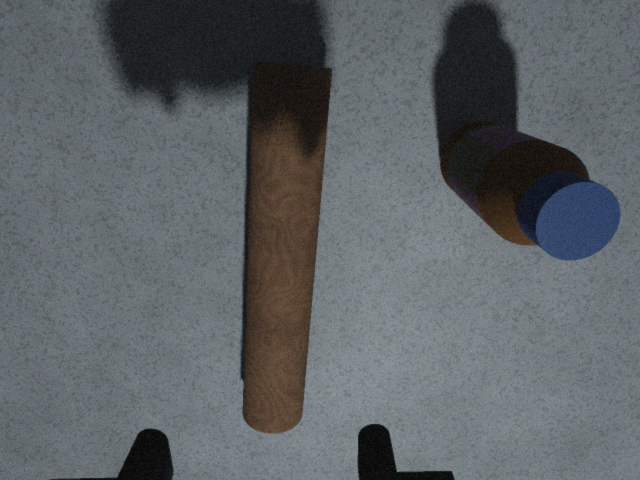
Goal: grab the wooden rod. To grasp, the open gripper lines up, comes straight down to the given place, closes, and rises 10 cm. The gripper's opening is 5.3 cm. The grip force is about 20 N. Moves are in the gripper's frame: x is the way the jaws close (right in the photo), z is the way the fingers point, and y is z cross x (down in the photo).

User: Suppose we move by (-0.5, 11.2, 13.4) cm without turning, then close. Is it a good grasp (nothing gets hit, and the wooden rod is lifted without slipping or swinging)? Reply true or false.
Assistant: false

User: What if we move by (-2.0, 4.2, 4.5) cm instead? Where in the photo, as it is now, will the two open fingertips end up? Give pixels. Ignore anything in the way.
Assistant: (168, 447) and (298, 444)

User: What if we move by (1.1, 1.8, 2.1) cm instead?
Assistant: (230, 445) and (385, 441)

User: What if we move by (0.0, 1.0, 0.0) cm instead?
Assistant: (176, 478) and (357, 475)

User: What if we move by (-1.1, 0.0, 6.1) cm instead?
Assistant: (189, 335) and (318, 333)

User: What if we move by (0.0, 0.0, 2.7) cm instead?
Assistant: (195, 390) and (351, 387)

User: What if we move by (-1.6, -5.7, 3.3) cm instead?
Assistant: (126, 228) and (298, 225)

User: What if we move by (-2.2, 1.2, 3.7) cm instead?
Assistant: (145, 400) and (288, 397)

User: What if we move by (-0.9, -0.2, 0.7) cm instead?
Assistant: (147, 430) and (324, 426)
